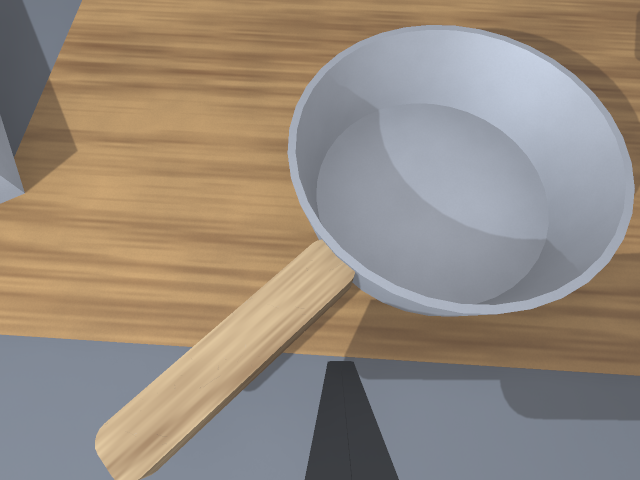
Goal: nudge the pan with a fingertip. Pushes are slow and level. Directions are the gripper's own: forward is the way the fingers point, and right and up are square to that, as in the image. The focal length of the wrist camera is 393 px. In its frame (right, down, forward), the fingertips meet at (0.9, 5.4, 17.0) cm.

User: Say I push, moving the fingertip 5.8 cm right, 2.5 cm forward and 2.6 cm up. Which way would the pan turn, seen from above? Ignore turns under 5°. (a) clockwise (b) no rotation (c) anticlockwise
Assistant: c
